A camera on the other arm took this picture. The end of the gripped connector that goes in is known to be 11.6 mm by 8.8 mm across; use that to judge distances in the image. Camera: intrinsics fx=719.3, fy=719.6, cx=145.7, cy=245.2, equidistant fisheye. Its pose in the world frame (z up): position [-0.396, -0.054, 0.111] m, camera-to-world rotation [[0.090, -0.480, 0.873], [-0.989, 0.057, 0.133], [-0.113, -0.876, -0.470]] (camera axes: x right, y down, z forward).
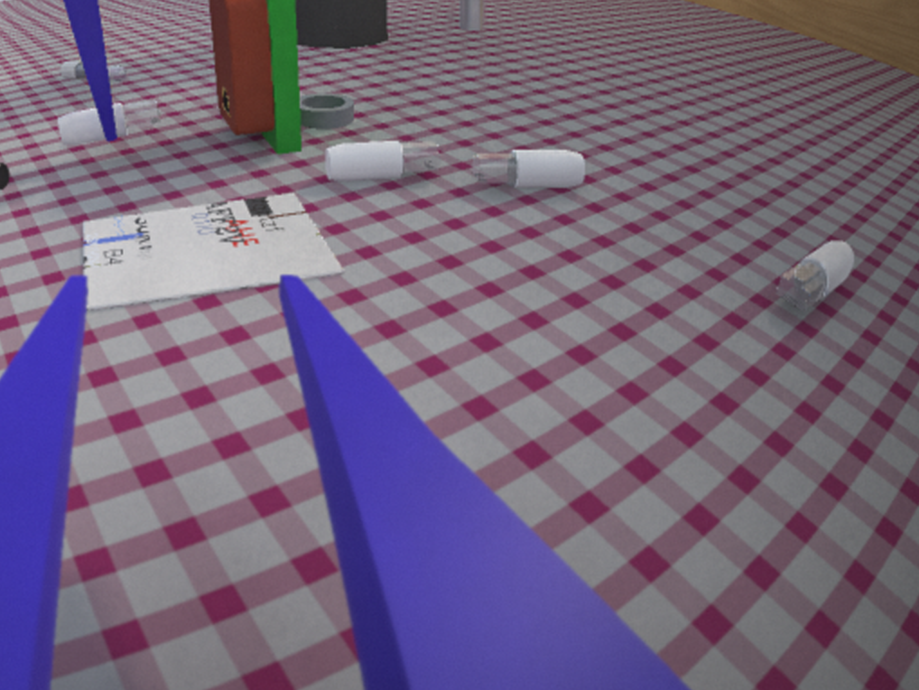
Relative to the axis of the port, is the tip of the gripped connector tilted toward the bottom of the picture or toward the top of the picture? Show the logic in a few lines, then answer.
Tip at [158, 112]
30 mm back along its center line: [91, 125]
If it were straight, that would be at [90, 122]
The difference has a component of 3.2 px toward the bottom of the picture
At about 2.27 px/mm, that's 3.2 / 2.27 = 1.4 mm
Its back end leans asin(1.4 / 30) = 3° that way, so its tip points toward the top of the picture
Answer: up

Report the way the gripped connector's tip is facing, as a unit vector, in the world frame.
[0.17, -0.98, 0.06]

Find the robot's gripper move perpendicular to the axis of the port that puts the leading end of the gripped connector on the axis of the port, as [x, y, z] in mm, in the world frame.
[-1.3, -0.3, 1.0]

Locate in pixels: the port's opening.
[225, 102]

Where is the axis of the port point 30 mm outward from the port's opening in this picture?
[158, 111]

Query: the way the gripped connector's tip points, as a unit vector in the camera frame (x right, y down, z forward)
[0.98, -0.19, -0.01]

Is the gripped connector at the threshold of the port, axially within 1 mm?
no

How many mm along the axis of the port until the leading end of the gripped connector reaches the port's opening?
30.0 mm

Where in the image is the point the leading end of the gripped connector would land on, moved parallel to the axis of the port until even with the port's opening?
[225, 103]
